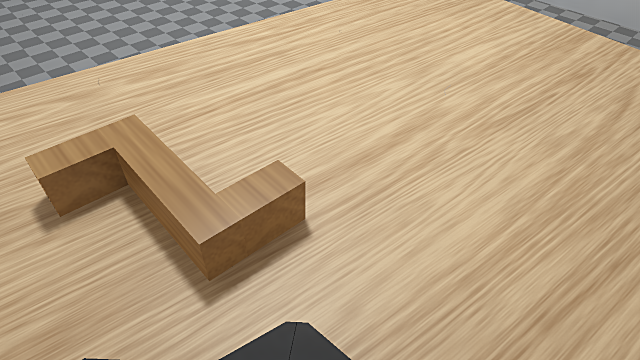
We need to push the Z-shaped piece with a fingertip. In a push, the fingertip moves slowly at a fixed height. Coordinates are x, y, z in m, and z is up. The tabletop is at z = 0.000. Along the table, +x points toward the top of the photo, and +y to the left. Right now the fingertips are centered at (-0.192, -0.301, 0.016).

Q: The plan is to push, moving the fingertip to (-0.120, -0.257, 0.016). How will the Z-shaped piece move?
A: It slides, and turns counterclockwise by about 10° (seen from above).

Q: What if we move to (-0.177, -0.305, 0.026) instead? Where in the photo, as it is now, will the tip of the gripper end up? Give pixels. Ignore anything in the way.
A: (307, 279)
